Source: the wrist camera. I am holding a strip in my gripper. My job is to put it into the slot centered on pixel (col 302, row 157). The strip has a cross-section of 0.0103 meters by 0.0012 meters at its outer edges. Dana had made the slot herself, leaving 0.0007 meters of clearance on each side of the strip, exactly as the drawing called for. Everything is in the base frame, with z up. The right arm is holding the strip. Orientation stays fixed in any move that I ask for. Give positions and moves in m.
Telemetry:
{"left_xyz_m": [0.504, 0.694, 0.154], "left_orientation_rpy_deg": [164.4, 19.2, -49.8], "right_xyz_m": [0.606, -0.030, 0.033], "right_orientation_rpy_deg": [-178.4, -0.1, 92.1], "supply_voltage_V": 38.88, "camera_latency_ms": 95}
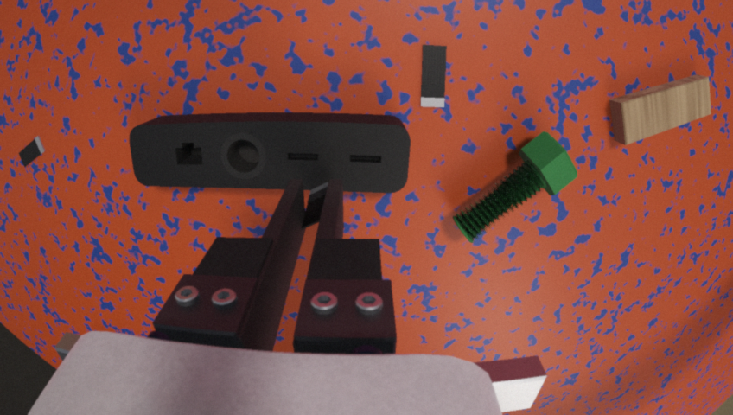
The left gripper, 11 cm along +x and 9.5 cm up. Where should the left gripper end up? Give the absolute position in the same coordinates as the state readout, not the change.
[0.614, 0.694, 0.249]
